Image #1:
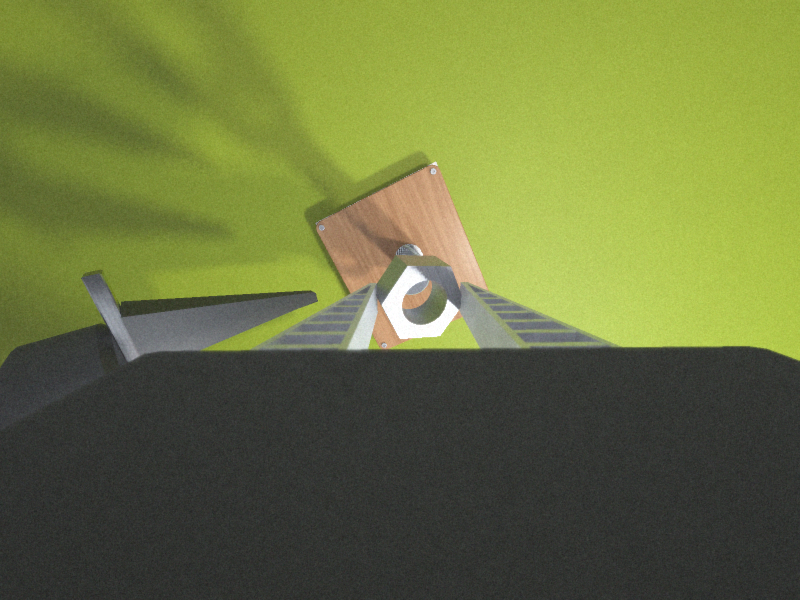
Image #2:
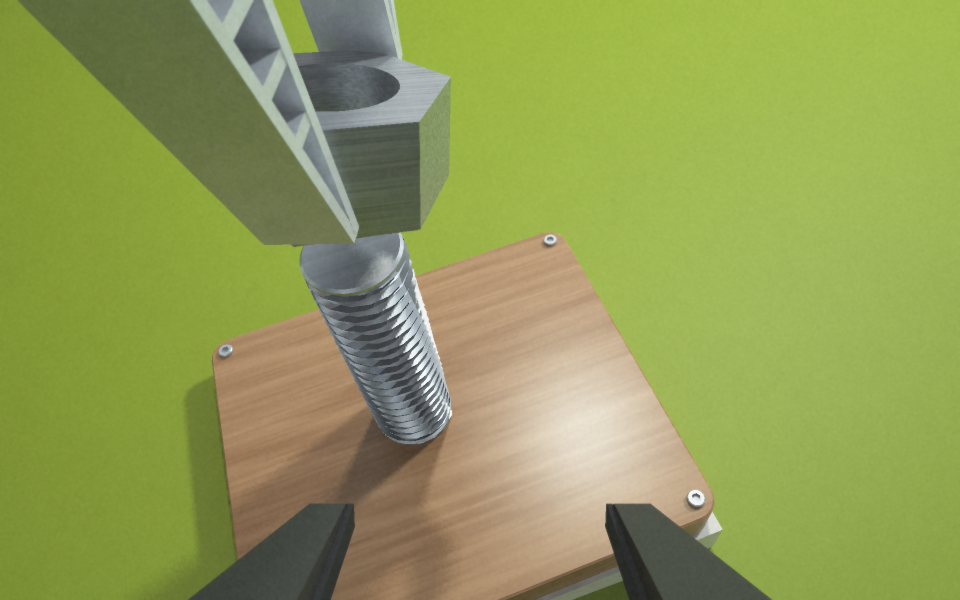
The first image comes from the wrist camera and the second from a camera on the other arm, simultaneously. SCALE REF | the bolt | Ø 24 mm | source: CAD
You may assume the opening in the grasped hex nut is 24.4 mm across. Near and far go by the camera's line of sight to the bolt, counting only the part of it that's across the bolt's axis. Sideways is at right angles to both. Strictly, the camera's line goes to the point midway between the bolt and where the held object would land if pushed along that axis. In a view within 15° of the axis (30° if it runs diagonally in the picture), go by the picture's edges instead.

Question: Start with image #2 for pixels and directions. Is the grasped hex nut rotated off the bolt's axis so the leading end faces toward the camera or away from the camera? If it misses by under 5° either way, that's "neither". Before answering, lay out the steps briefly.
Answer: If it were straight, the grasped hex nut would be seen about 48° from end-on
It's seen about 62° from end-on
Its rear end leans 62 - 48 = 14° away from the camera, so its leading end points toward the camera
=> Toward
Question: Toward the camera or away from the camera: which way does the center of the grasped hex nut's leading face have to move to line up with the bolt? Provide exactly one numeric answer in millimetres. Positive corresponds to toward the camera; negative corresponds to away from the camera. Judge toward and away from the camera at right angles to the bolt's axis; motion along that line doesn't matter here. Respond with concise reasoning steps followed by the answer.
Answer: Image #2: leading end at [339, 188], bolt at [350, 249]
Image #1: leading end at [411, 289], bolt at [410, 277]
Let g be the gap along the axis, d the offset away from image #2's camera, and s the offset to the right in image #2
s ≈ 2.4 mm
In image #2 it looks 11.7 mm out along the axis: 0.69 g + 0.73 d - 0.01 s = 11.7
In image #1 it looks -0.3 mm across the axis (right is positive): 0.93 d + 0.37 s = -0.3
Solving: g = 18.3 mm, d = -1.3 mm
=> -1.3
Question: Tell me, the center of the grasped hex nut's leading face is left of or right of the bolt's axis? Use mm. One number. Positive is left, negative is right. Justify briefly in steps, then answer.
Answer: Leading end at [339, 188], bolt at [350, 249]
Gap along the axis ≈ 18.4 mm
Pushed straight on, it lands at [362, 249]
Its miss has a component of 11.2 px right
Scale that way ≈ 4.66 px/mm
Offset = 11.2 / 4.66 = 2.4 mm
=> -2.4
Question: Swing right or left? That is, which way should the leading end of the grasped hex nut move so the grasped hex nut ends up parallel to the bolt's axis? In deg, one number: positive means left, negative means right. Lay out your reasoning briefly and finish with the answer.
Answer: Leading end at [339, 188]
20 mm back along its center line: [331, 87]
If it were straight, that would be at [308, 105]
The difference has a component of 27.8 px right
At about 5.77 px/mm, that's 27.8 / 5.77 = 4.8 mm
Its rear end leans asin(4.8 / 20) = 14° that way, so its leading end points left
=> -14
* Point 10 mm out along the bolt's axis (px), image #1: [411, 280]
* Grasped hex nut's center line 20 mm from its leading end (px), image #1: [424, 303]
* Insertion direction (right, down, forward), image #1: [0.01, -0.29, 0.96]
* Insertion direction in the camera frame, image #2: [0.10, 0.59, 0.80]
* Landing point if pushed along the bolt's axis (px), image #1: [410, 281]
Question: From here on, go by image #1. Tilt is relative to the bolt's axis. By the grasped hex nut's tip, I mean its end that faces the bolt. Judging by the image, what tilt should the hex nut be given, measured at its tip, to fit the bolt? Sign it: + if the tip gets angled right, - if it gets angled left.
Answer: 18°
